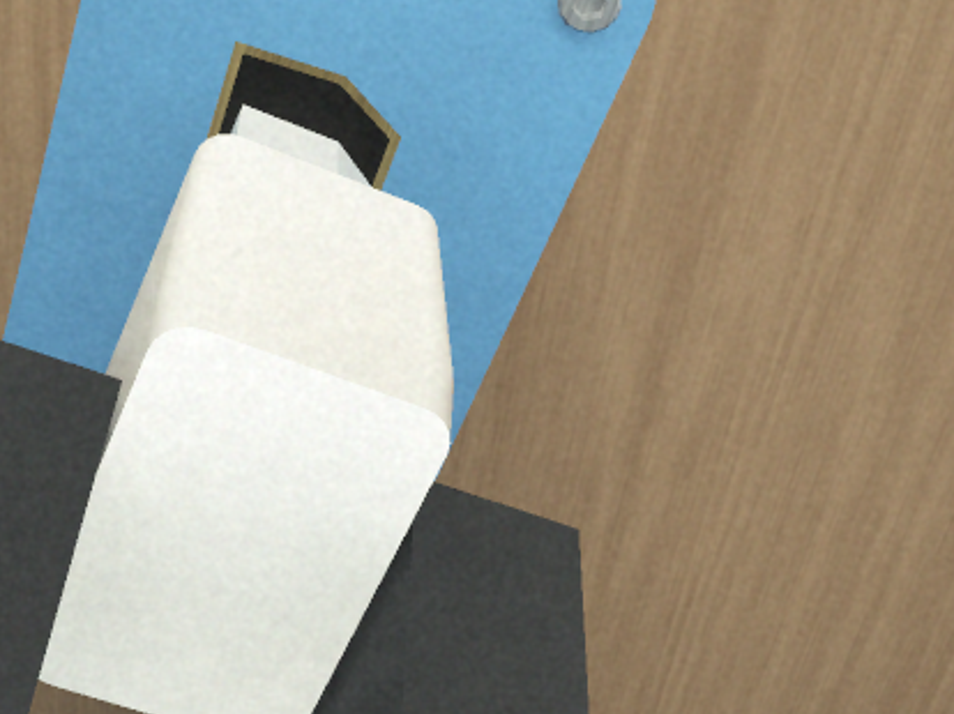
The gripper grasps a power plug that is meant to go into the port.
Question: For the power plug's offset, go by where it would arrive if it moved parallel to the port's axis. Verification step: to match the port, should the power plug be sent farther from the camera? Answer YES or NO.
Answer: NO

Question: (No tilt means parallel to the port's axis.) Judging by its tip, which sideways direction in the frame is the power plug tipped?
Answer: Left

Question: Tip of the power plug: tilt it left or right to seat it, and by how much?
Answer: Right by 2°

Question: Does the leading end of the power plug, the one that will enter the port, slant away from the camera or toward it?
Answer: away

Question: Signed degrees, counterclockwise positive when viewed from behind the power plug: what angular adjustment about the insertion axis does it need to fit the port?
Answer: +5
